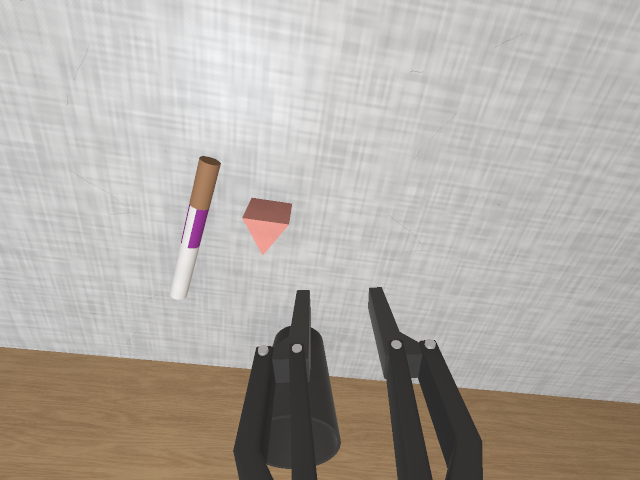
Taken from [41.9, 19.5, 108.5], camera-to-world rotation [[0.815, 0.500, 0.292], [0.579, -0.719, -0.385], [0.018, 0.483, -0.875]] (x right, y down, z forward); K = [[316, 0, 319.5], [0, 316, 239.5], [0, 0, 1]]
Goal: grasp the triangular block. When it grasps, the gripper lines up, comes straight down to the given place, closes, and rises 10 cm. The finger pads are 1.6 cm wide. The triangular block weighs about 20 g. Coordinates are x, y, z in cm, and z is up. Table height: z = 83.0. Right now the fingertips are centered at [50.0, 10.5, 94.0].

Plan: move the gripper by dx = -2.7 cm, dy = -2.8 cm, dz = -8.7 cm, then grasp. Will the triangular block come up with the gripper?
No.
